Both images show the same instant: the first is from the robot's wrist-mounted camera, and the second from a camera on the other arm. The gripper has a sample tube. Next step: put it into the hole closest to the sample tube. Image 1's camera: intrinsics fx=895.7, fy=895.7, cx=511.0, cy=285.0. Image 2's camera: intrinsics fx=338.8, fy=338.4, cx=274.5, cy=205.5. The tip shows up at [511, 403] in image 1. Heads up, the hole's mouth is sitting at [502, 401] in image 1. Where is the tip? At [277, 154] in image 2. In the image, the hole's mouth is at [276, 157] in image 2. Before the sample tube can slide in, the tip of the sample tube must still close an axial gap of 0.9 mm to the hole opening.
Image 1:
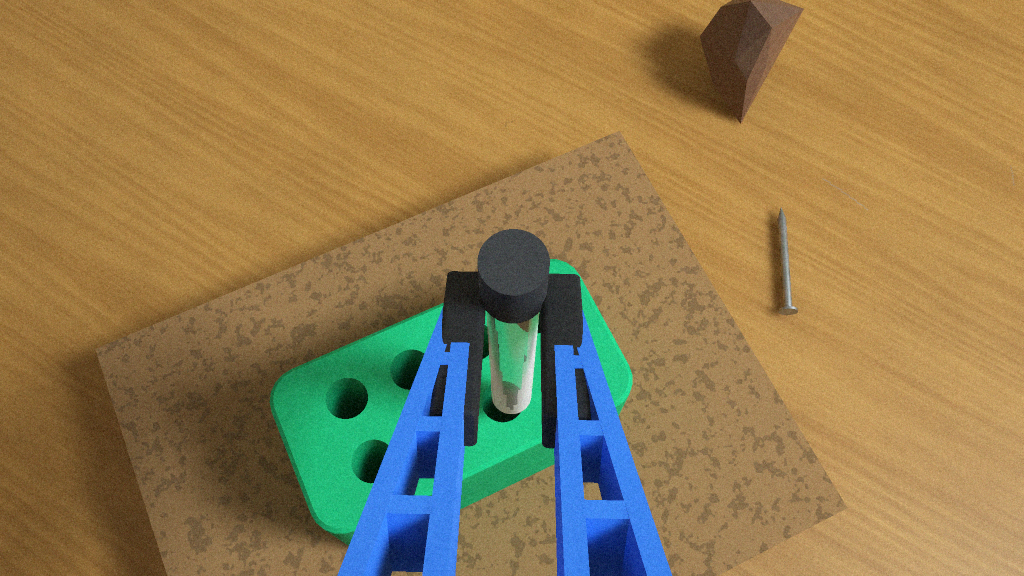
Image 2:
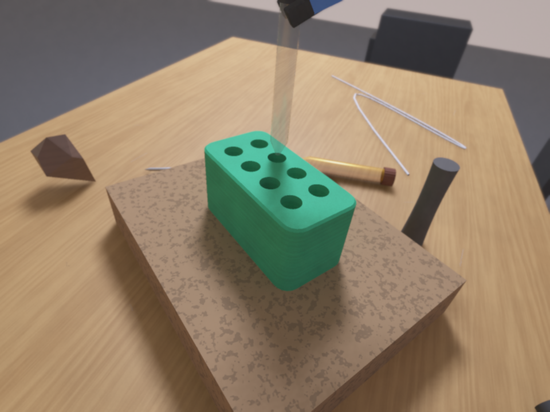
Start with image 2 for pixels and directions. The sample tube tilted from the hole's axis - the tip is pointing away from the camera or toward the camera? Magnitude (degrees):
0°

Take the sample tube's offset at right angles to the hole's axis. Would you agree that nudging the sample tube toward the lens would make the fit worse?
No
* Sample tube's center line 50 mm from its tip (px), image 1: [512, 348]
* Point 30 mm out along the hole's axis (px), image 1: [502, 371]
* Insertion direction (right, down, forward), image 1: [-0.01, 0.38, 0.93]
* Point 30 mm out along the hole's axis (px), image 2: [281, 113]
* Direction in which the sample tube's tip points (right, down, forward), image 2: [-0.07, 0.76, 0.64]
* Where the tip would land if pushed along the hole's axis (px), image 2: [277, 155]
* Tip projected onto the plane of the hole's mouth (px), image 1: [511, 404]

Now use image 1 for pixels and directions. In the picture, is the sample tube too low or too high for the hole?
It's too low in the picture.

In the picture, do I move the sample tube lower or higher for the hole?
Move it higher in the picture.
